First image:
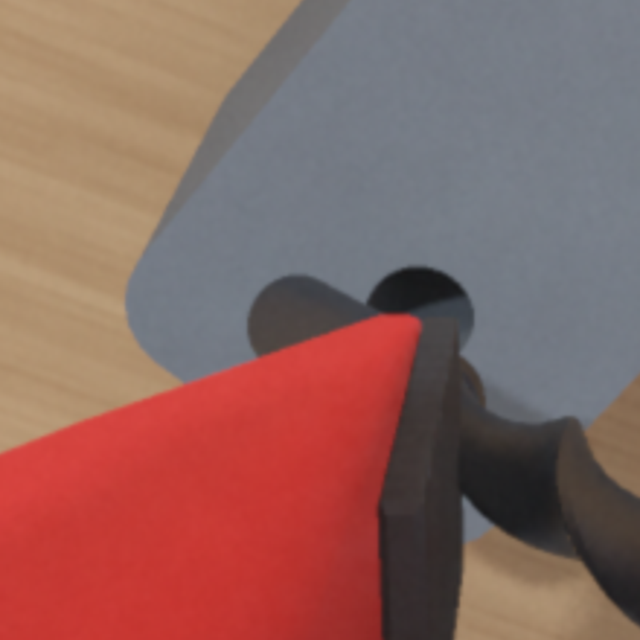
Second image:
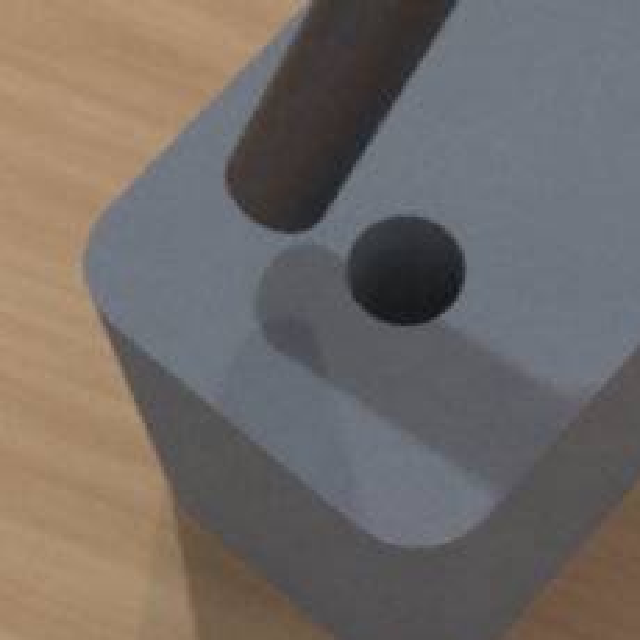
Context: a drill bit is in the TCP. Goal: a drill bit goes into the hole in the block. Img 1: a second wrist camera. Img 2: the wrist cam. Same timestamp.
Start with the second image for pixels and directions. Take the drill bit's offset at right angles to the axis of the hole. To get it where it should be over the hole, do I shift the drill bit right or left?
right
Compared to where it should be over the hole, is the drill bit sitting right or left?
left
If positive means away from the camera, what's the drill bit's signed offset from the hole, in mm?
+3.7 mm
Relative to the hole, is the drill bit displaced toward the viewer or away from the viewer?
Away from the viewer
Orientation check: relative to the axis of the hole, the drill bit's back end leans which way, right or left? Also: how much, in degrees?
25.3 degrees right
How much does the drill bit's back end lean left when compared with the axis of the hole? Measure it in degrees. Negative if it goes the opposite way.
-25.3
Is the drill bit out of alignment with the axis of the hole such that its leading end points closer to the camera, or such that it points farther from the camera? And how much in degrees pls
8.6 degrees closer
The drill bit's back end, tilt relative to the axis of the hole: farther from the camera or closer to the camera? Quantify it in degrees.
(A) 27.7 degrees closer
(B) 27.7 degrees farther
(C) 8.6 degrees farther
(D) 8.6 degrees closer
C
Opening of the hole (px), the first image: (419, 317)
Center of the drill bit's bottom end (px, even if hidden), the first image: (293, 322)
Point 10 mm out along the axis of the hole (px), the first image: (410, 366)
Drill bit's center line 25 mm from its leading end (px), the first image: (397, 386)
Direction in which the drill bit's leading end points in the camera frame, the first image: [-0.41, -0.23, 0.88]
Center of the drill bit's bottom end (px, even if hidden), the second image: (273, 193)
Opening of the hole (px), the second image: (405, 270)
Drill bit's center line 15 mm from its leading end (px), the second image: (350, 61)
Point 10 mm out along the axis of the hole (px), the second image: (403, 210)
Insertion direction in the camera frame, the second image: [0.00, 0.23, 0.97]
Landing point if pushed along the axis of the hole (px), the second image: (281, 238)
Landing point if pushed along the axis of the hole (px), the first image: (304, 287)
